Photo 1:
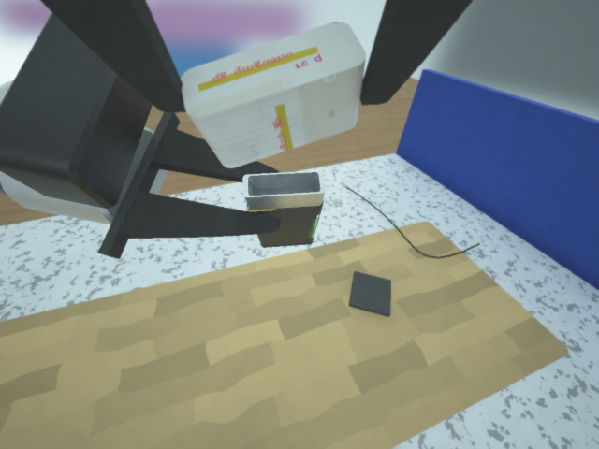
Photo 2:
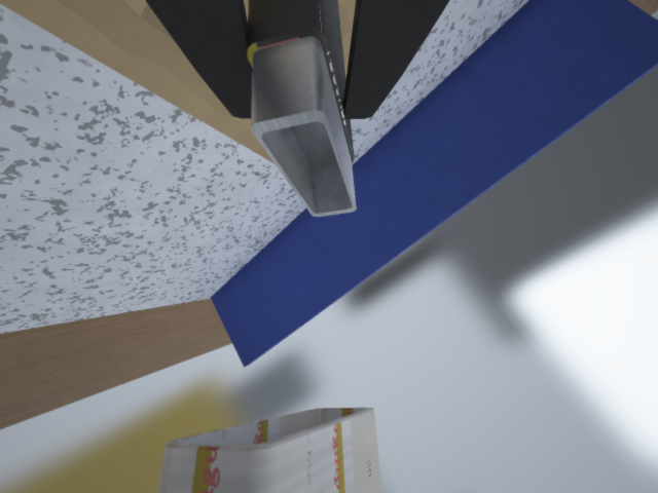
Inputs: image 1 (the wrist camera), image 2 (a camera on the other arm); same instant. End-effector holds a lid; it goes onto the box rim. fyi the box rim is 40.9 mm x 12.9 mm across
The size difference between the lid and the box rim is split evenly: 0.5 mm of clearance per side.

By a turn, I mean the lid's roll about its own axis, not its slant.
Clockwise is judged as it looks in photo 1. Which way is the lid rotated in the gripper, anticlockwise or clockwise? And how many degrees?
13° anticlockwise

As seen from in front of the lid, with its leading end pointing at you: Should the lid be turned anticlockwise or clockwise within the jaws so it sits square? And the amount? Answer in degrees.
13° anticlockwise
